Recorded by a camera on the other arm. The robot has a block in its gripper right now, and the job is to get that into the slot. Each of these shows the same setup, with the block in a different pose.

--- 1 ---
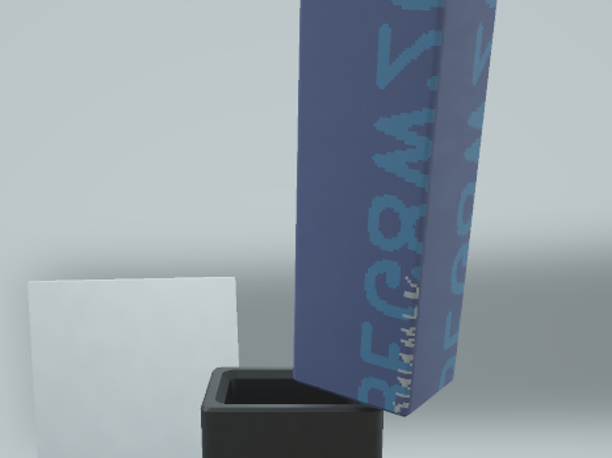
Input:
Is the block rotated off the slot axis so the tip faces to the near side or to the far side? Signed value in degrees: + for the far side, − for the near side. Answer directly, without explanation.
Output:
+9

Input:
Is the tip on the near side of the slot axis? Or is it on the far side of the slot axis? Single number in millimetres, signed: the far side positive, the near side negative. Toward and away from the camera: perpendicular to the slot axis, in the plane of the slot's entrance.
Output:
-3.5

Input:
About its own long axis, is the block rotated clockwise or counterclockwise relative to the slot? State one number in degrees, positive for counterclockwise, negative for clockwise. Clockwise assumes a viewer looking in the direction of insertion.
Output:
-35

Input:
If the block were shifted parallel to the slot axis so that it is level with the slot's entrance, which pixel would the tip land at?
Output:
(372, 395)

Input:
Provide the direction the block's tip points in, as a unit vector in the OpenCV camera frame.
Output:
[-0.02, 0.89, 0.46]

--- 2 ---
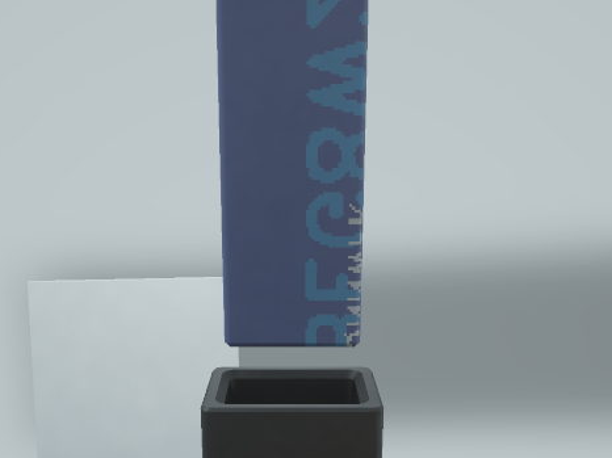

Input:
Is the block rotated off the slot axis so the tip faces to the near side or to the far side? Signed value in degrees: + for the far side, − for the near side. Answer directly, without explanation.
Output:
0

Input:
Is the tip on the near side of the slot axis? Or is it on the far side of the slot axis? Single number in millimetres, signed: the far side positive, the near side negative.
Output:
0.0

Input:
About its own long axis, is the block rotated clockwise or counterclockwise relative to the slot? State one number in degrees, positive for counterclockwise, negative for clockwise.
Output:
0

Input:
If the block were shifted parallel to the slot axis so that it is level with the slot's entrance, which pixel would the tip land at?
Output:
(292, 385)

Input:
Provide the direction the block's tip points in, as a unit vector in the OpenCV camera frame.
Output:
[0.00, 0.95, 0.31]

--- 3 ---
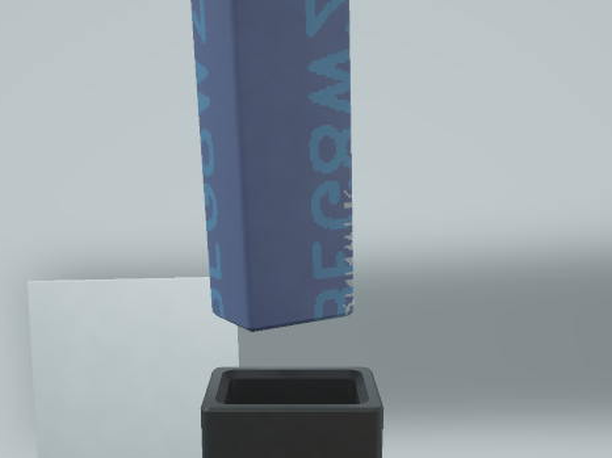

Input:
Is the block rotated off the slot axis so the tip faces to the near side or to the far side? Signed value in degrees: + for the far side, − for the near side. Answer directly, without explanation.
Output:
+1

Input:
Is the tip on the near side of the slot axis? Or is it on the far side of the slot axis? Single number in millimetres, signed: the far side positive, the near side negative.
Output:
+11.3

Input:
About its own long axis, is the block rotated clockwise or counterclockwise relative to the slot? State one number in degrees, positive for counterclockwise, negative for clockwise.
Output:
+29

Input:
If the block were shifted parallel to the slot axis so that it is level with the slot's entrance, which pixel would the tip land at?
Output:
(282, 362)

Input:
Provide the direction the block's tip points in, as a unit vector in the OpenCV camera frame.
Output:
[0.04, 0.95, 0.32]

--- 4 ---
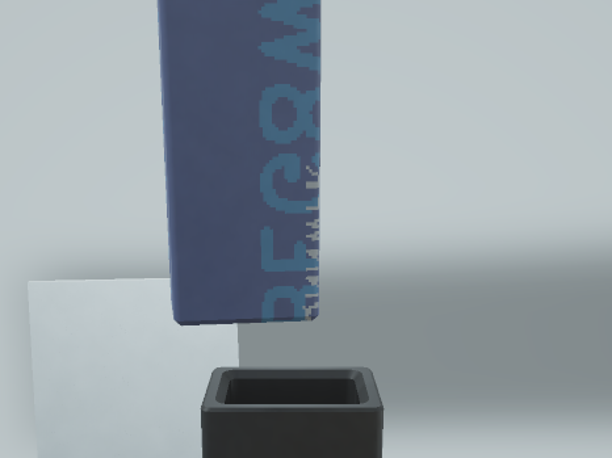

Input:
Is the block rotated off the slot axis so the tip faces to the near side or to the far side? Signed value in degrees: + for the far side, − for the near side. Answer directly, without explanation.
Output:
0

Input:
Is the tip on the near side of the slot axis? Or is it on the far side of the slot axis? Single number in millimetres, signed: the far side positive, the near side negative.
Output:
-6.0

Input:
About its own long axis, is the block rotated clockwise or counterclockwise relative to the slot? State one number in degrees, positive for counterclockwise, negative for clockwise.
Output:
+9

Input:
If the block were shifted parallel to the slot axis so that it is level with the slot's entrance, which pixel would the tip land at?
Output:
(243, 400)

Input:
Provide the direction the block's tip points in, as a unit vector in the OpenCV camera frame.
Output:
[0.00, 0.95, 0.31]
